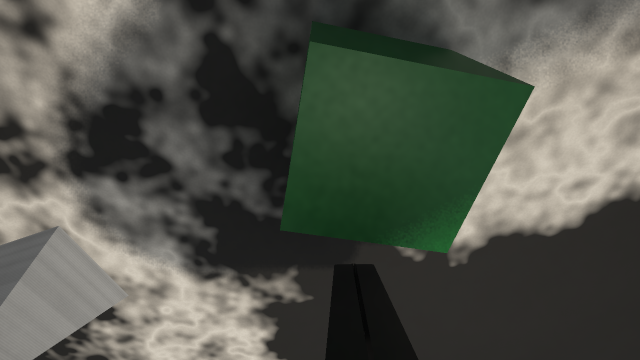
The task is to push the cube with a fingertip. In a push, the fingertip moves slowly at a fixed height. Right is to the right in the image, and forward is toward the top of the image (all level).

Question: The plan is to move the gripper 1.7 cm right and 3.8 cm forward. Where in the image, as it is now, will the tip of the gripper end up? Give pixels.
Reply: (415, 177)

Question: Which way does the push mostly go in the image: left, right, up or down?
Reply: up

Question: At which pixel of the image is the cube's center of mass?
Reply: (375, 129)

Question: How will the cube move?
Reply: It slides, and turns counterclockwise by about 20° (seen from above).
